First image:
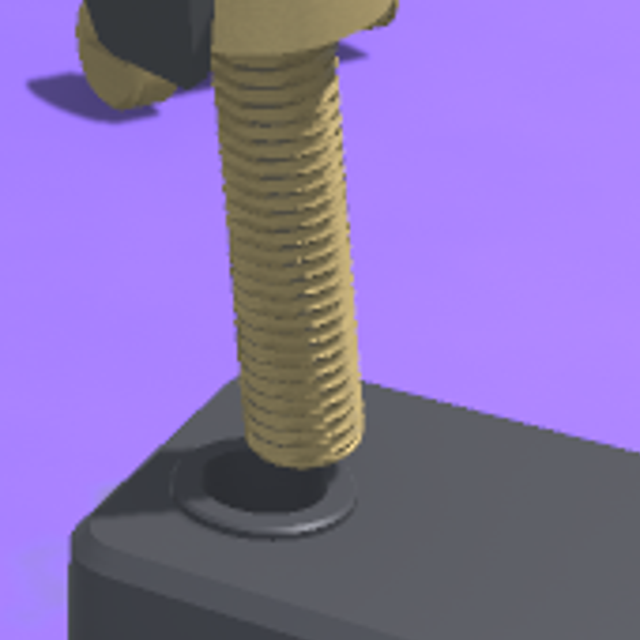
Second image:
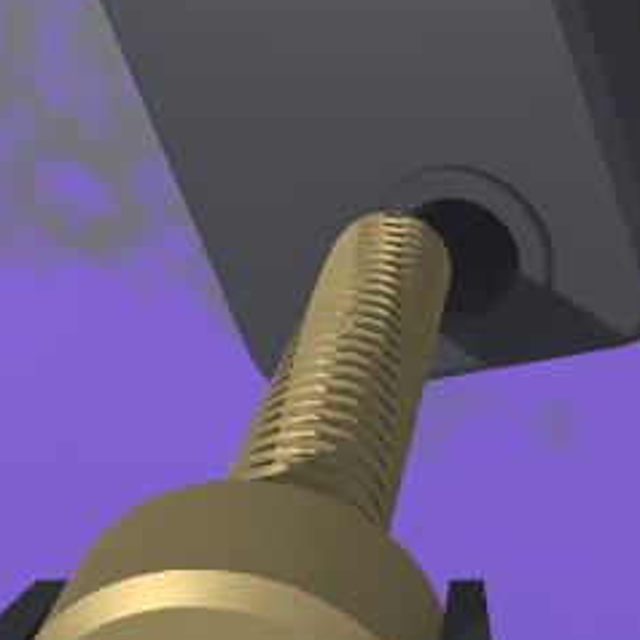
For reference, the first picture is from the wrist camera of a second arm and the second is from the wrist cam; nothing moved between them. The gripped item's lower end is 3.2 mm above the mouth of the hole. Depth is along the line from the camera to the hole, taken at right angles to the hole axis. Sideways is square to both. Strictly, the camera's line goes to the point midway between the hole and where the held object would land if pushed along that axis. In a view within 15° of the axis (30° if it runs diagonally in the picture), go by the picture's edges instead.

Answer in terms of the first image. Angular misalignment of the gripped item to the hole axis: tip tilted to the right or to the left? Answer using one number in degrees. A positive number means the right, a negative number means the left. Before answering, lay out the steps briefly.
Tip at (304, 434)
30 mm back along its center line: (283, 178)
If it were straight, that would be at (318, 157)
The difference has a component of 33.9 px to the left
At about 10.63 px/mm, that's 33.9 / 10.63 = 3.2 mm
Its rear end leans asin(3.2 / 30) = 6° that way, so its tip points to the right
=> 6

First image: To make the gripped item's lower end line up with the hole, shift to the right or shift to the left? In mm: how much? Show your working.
Tip at (304, 434), hole at (263, 480)
Gap along the axis ≈ 3.2 mm
Pushed straight in, it lands at (303, 463)
Its miss has a component of 38.6 px to the right
Scale that way ≈ 10.17 px/mm
Offset = 38.6 / 10.17 = 3.8 mm
=> 3.8 mm left

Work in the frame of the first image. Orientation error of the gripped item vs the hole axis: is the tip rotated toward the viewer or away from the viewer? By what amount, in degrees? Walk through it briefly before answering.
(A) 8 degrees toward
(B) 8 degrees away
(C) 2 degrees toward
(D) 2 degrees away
If it were straight, the gripped item would be seen about 61° from end-on
It's seen about 53° from end-on
Its rear end leans 61 - 53 = 8° toward the viewer, so its tip points away from the viewer
=> B

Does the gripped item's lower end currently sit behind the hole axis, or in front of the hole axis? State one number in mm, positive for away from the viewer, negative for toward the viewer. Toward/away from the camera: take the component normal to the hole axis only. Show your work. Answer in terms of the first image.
The first image: tip at (304, 434), hole at (263, 480)
The second image: tip at (392, 265), hole at (457, 257)
Let g be the gap along the axis, d the offset away from the first image's camera, and s the offset to the right in the first image
s ≈ 3.8 mm
In the first image it looks 4.8 mm out along the axis: 0.87 g + 0.5 d = 4.8
In the second image it looks 4.0 mm out along the axis: 0.52 g + 0.81 d - 0.27 s = 4.0
Solving: g = 3.1 mm, d = 4.2 mm
=> 4.2
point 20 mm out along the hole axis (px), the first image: (271, 298)
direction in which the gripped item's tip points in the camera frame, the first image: [0.14, 0.88, 0.45]
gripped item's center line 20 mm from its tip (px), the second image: (353, 374)
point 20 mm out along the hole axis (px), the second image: (388, 364)
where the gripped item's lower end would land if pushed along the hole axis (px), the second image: (403, 250)
